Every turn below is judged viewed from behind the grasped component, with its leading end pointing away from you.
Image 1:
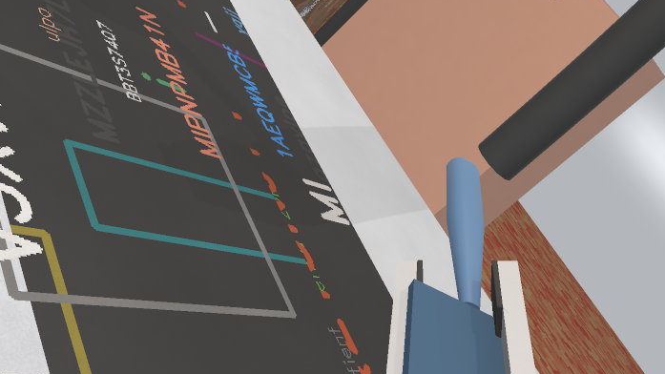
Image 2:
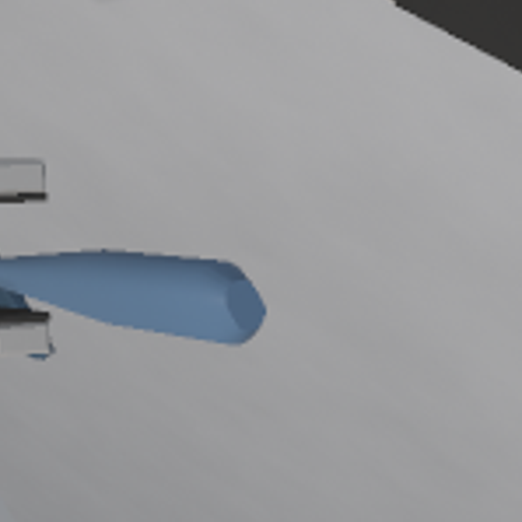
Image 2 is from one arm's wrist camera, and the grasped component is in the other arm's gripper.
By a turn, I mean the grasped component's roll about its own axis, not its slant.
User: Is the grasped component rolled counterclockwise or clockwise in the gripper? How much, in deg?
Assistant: 30° clockwise
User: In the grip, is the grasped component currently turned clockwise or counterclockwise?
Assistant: clockwise
